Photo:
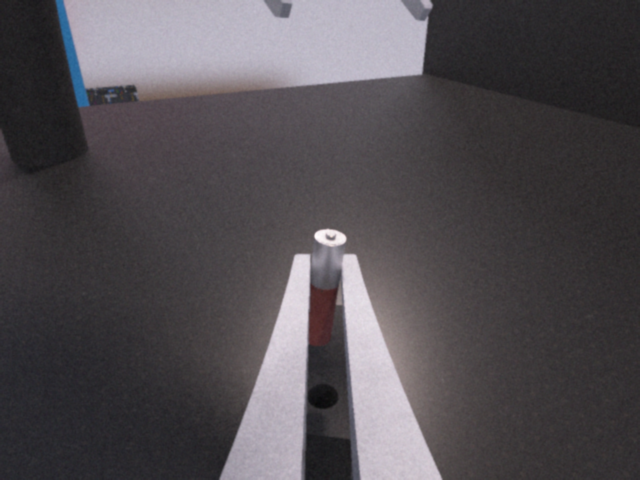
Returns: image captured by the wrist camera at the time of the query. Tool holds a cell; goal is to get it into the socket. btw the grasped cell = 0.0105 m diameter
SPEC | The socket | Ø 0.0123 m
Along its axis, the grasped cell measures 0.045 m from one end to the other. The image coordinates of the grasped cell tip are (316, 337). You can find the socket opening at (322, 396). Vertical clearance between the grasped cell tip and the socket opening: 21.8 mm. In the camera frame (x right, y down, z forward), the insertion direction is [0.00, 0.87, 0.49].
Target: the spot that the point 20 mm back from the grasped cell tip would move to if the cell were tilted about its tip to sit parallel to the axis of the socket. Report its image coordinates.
(316, 294)

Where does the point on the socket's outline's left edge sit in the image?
(306, 396)

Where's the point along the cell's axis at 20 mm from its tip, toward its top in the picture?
(322, 294)

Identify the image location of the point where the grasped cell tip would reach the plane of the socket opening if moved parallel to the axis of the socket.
(316, 378)

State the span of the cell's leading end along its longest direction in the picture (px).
27

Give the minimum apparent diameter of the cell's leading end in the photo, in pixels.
18

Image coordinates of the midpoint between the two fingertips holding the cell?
(325, 261)

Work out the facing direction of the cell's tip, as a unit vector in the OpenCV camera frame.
[-0.11, 0.86, 0.50]

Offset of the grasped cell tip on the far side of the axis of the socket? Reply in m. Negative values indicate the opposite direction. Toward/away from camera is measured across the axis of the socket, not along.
0.0090

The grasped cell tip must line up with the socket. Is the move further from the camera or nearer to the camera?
Nearer
